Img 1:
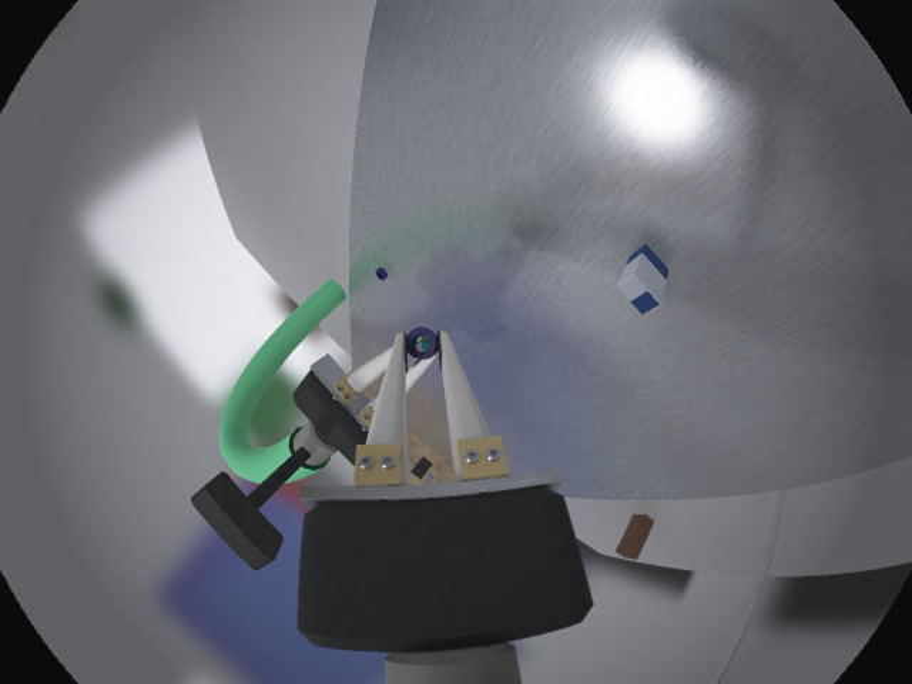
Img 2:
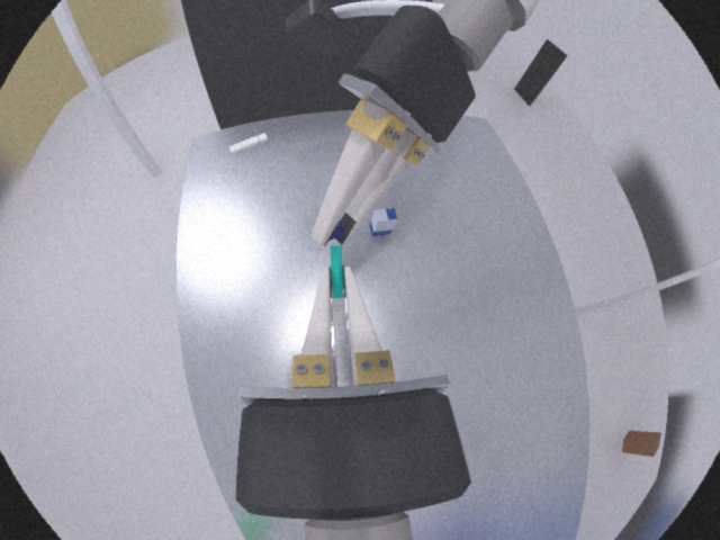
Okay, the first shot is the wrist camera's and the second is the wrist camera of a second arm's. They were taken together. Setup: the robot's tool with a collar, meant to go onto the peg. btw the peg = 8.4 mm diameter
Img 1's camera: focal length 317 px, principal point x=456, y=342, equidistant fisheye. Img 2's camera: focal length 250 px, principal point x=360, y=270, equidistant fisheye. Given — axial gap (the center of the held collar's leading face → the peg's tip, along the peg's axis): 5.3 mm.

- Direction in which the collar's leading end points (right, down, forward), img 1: [0.19, 0.15, 0.97]
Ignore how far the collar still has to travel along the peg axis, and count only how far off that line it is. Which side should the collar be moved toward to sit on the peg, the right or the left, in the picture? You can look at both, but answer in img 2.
right
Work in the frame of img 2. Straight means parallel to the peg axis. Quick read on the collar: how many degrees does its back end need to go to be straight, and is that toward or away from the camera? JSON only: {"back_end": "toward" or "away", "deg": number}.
{"back_end": "away", "deg": 6}
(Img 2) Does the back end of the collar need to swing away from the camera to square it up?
Yes
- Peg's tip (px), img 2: x=335, y=245
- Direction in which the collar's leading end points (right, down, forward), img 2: [0.35, 0.90, 0.25]
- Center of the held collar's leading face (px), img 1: x=424, y=344
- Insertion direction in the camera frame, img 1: [-0.11, -0.03, 0.99]
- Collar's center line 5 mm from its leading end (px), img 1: x=421, y=343
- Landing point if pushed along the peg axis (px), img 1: x=424, y=344
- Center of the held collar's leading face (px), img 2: x=332, y=238
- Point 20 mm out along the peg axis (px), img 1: x=429, y=346
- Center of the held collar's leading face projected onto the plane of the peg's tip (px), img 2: x=333, y=245
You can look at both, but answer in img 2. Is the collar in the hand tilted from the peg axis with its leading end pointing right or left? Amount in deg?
Right, 19°
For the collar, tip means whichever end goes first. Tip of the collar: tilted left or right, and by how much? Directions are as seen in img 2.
Right by 19°
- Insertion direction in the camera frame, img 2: [0.03, 0.99, 0.13]
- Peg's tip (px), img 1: x=428, y=344
